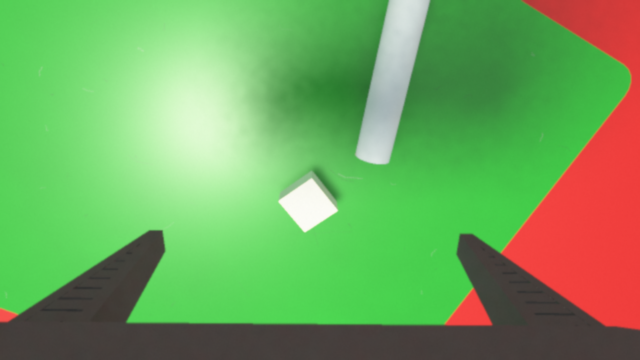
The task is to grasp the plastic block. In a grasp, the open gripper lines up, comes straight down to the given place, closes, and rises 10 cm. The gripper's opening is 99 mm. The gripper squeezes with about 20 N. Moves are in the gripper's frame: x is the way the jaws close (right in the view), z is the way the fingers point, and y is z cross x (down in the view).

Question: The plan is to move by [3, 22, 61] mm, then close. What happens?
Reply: The fingers miss it, and close on air.

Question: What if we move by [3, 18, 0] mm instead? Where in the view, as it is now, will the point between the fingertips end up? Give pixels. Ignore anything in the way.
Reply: [320, 287]

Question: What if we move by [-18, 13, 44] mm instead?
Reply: [271, 216]

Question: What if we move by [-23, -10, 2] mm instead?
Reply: [242, 212]

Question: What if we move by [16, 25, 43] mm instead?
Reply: [347, 241]

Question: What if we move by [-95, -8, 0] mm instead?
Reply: [19, 217]

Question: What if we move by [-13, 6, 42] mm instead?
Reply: [282, 204]

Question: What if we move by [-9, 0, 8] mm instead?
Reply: [286, 229]

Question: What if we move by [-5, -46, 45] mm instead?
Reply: [301, 83]
